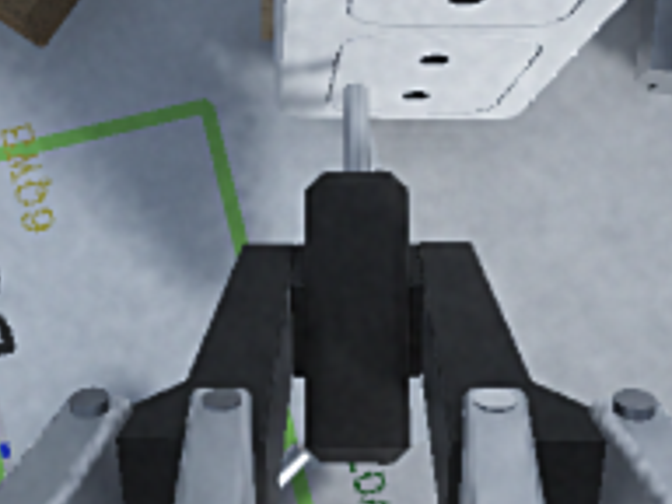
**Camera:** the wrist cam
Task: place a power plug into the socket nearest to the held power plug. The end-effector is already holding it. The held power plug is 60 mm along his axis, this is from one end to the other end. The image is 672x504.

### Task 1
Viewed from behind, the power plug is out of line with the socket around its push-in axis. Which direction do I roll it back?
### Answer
Clockwise
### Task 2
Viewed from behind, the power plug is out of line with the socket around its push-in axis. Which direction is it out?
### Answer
Counterclockwise
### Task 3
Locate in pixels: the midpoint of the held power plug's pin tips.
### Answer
(356, 105)
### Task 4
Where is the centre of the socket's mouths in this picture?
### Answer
(424, 79)
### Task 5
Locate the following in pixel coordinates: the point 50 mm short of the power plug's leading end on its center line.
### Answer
(356, 399)
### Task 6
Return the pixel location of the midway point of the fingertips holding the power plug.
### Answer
(356, 287)
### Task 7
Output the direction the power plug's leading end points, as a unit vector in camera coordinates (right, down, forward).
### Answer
[0.01, -0.99, 0.11]
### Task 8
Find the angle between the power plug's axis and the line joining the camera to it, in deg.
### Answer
71°
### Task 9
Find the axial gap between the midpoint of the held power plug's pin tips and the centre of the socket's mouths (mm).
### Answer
5.0 mm
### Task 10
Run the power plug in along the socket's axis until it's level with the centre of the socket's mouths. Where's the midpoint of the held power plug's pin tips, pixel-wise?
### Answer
(356, 76)
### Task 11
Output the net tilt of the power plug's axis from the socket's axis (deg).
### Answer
2°
